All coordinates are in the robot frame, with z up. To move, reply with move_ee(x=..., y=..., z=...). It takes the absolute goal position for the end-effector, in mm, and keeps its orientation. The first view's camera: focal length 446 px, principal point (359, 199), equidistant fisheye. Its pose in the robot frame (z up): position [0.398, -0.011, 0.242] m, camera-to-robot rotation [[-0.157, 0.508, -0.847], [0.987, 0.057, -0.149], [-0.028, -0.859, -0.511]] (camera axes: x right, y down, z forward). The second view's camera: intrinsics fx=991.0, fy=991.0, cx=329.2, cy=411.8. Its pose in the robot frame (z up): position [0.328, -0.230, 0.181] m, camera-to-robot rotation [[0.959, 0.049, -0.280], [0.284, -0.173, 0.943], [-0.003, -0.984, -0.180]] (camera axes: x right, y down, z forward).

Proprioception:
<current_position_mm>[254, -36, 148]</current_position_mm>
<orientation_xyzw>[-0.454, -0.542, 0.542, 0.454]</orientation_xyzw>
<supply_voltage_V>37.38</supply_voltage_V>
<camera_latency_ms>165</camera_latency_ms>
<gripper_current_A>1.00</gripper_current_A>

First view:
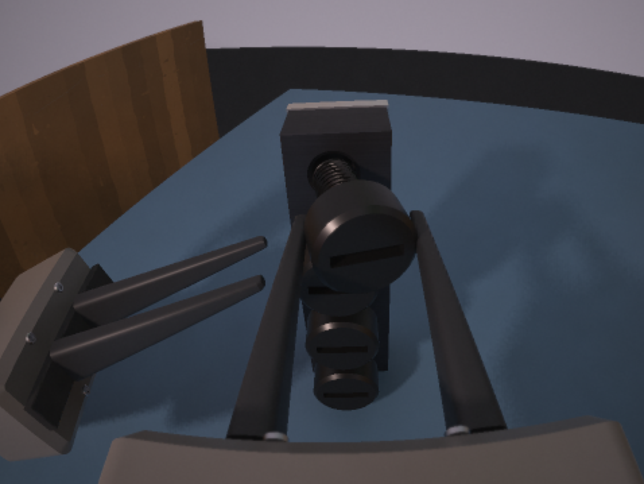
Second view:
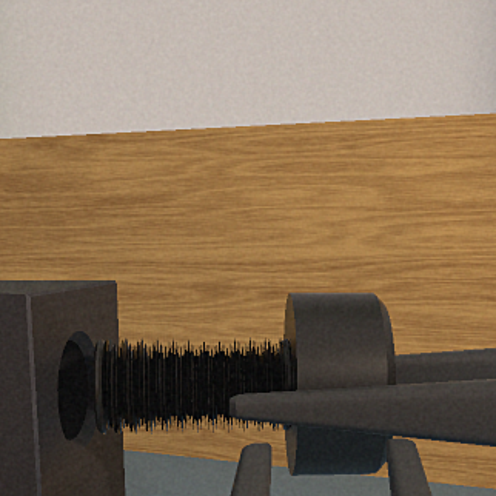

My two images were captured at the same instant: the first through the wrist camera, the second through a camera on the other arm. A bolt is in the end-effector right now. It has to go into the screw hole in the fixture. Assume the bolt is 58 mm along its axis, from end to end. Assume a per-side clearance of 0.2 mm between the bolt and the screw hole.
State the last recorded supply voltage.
37.38 V
